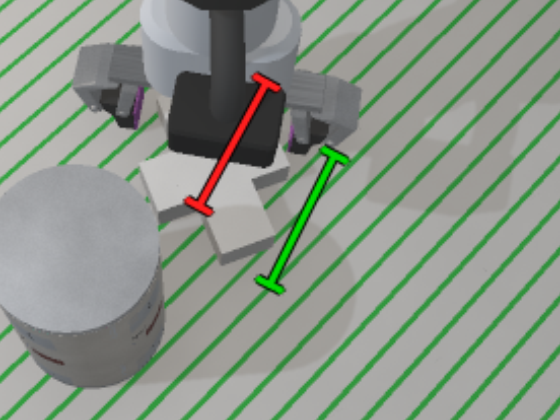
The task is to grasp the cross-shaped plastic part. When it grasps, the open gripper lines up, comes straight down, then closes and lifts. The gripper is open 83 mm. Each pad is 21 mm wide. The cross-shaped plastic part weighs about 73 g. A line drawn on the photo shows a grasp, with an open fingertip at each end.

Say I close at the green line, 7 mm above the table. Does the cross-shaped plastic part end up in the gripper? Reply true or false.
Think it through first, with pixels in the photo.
Open fingertips: (269, 284) and (334, 155)
Way in: clear.
The fingers overlap it by 13 mm from their tips.
They only catch its edge, so the first finger pushes it aside.
Answer: false
